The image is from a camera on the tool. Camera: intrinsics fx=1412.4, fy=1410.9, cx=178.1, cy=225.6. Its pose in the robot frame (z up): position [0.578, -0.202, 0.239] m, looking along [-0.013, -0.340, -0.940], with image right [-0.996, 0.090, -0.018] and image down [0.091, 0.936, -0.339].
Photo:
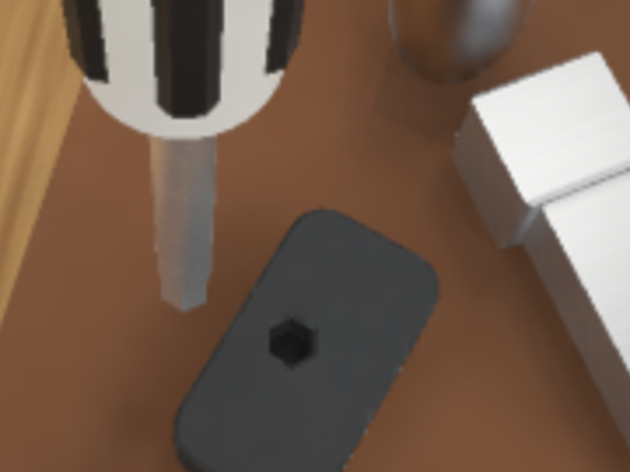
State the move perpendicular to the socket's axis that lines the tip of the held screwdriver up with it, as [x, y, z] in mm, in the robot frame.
[-16.8, 4.7, 0.0]

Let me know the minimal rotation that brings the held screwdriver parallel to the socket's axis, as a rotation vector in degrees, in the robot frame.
[-1, 1, 0]
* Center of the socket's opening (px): [290, 340]

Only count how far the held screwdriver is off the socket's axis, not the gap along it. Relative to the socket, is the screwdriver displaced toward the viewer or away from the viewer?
Away from the viewer

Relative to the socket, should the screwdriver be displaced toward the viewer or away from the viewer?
Toward the viewer
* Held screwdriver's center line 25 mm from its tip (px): [184, 231]
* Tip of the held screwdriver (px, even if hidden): [184, 288]
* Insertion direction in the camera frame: [0.02, 0.34, 0.94]

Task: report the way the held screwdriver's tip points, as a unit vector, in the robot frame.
[0.01, 0.02, -1.00]
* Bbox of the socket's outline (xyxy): [268, 317, 313, 363]
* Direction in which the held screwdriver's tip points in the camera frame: [0.01, 0.36, 0.93]
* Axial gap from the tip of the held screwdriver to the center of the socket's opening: 19 mm

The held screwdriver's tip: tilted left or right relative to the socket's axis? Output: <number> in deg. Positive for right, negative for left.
-1
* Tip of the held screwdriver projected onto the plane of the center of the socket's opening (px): [186, 322]

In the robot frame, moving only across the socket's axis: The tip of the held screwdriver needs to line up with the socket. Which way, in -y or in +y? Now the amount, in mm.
+y, 5 mm
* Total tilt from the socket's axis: 1°
